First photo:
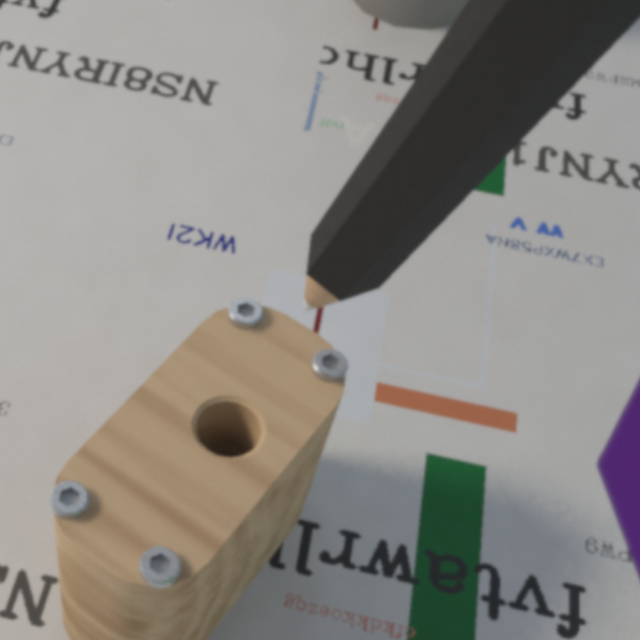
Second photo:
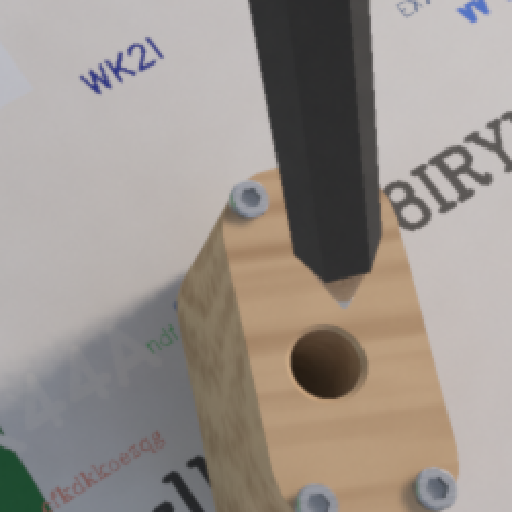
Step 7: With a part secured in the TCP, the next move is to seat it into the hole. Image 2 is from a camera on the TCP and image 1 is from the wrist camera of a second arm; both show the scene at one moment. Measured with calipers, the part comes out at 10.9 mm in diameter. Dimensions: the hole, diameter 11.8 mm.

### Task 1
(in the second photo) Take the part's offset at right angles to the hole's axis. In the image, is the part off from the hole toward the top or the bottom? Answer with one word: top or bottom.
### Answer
bottom
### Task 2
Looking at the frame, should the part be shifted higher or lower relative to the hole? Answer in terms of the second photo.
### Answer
Higher
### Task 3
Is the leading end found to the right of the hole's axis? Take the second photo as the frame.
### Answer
no
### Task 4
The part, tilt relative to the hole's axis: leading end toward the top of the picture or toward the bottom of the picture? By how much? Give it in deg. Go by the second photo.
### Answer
down, 10.1°
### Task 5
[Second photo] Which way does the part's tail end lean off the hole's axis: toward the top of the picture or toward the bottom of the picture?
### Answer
up
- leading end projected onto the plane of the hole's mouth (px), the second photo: (276, 370)
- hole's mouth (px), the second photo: (326, 363)
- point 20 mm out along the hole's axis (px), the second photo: (361, 333)
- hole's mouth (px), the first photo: (229, 426)
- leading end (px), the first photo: (307, 307)
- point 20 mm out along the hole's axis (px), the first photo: (241, 362)
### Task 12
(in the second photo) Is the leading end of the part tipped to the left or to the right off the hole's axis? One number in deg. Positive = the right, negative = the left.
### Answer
16.8
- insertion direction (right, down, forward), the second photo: [0.00, 0.35, 0.94]
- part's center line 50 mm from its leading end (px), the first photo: (443, 138)
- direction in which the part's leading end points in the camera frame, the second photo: [0.29, 0.49, 0.82]
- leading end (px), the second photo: (344, 305)
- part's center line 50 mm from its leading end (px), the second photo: (321, 105)
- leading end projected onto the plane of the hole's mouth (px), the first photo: (269, 452)
